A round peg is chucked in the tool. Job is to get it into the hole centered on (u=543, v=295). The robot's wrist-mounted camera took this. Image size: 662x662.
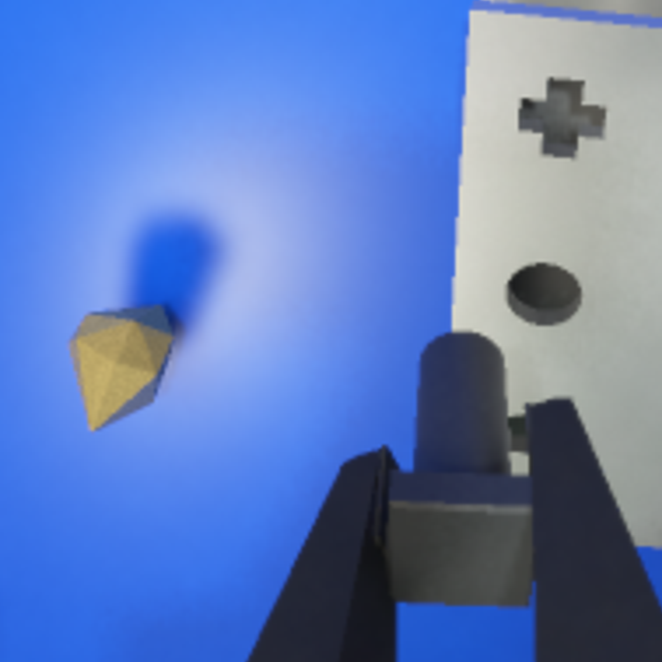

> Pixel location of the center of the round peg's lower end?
(462, 365)
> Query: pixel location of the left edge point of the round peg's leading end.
(419, 361)
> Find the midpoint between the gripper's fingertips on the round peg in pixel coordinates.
(462, 439)
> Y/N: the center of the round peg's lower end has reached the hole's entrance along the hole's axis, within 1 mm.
no
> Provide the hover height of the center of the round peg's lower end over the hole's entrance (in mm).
36.5 mm
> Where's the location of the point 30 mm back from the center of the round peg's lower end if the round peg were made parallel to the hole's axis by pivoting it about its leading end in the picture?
(422, 539)
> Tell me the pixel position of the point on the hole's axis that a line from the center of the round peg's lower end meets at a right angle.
(522, 451)
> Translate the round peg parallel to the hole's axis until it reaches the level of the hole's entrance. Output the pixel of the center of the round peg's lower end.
(494, 217)
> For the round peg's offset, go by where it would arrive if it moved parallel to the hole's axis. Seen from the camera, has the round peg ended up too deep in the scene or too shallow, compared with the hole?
Too shallow
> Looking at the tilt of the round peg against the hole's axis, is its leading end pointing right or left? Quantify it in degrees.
left, 7°
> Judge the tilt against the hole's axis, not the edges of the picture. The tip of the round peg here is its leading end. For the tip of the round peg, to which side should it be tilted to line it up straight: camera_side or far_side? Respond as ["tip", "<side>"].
["tip", "camera_side"]
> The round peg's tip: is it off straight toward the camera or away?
Away, by 4°.
